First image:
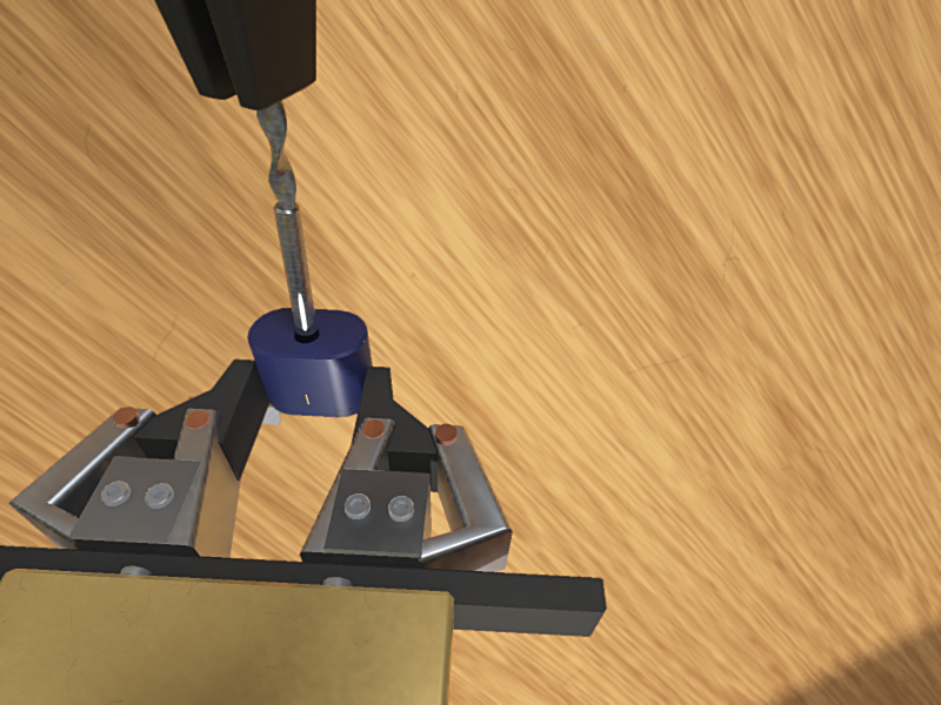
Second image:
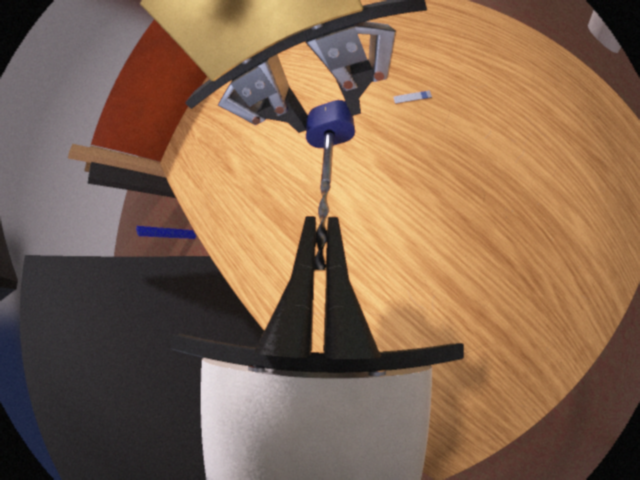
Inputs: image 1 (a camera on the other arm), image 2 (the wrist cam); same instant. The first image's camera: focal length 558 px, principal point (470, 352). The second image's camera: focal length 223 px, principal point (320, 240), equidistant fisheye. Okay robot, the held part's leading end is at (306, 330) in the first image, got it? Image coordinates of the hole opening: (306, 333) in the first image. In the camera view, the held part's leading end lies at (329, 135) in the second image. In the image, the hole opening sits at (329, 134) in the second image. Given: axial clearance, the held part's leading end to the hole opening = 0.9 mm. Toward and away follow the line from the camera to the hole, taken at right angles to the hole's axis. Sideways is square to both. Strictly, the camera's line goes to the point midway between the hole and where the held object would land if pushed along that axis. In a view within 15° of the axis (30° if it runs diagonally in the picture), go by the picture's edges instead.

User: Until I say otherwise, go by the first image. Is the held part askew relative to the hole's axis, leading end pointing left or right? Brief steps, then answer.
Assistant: Leading end at (306, 330)
30 mm back along its center line: (287, 213)
If it were straight, that would be at (277, 214)
The difference has a component of 9.7 px right
At about 5.56 px/mm, that's 9.7 / 5.56 = 1.7 mm
Its tail end leans asin(1.7 / 30) = 3° that way, so its leading end points left
Answer: left
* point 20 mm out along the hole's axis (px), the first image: (288, 262)
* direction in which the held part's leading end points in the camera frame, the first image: [-0.09, 0.70, 0.71]
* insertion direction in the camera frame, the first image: [-0.03, 0.69, 0.72]
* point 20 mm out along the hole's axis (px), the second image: (329, 160)
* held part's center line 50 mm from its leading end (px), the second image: (323, 220)
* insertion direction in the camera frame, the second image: [0.03, -0.91, 0.42]
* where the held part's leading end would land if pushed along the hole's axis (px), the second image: (329, 134)
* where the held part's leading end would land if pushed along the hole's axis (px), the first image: (307, 332)
